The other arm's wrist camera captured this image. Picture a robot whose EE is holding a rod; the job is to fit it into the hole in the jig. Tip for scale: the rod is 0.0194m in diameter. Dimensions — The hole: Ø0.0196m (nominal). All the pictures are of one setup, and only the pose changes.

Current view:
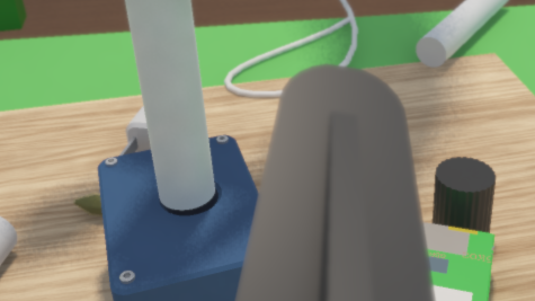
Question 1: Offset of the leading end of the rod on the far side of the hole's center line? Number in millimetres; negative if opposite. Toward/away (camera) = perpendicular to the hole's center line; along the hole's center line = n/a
-2
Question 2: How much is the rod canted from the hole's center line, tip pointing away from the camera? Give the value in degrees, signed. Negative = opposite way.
-1.1
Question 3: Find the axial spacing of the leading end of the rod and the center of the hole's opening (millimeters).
3 mm

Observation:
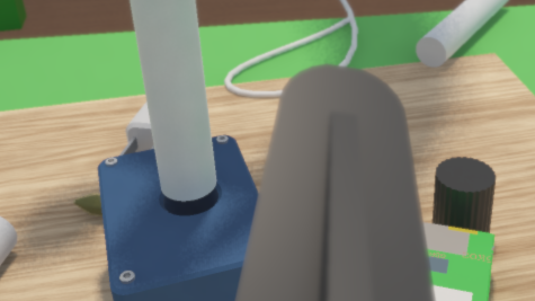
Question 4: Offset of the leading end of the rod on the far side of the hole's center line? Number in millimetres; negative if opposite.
0
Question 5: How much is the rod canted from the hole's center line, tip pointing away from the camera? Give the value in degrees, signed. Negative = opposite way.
0.0
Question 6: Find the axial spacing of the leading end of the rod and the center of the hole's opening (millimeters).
5 mm

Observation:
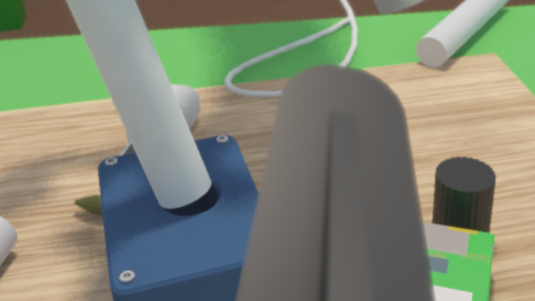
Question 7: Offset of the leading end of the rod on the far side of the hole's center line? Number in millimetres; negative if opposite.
-1
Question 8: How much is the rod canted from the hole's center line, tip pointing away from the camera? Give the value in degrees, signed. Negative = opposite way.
-10.6
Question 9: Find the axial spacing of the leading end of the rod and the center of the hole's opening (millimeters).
3 mm

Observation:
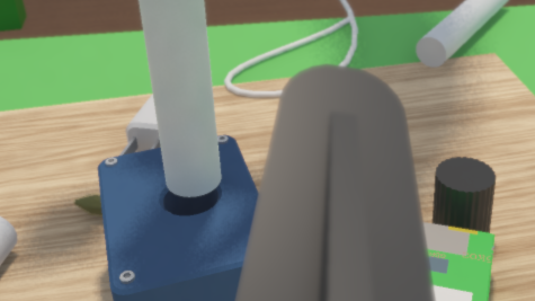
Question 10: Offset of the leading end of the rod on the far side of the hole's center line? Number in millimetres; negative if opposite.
+2
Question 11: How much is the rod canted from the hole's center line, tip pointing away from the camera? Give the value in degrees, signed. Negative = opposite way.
+2.4
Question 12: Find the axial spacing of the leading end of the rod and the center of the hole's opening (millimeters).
5 mm

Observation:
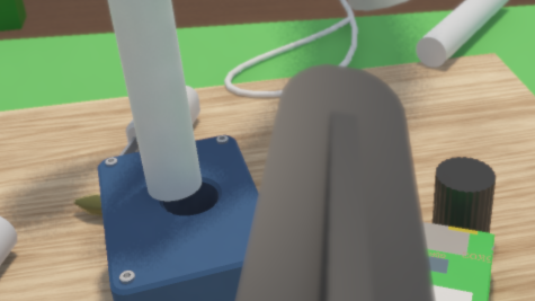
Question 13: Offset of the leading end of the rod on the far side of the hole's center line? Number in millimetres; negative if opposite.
+6
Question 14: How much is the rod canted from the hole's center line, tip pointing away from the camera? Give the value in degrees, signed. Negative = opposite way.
-3.6
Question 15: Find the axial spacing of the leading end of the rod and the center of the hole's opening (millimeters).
1 mm

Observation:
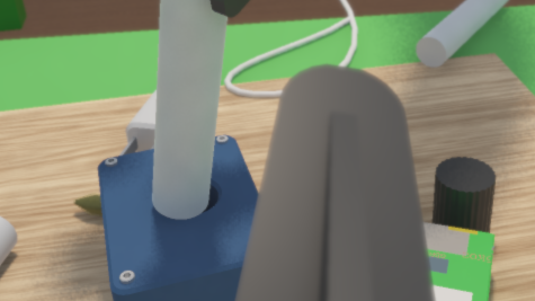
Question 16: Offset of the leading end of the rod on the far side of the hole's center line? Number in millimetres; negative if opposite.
-4
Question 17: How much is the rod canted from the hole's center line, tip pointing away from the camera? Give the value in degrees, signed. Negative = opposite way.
+8.0
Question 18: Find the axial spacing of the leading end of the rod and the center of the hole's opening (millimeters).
2 mm
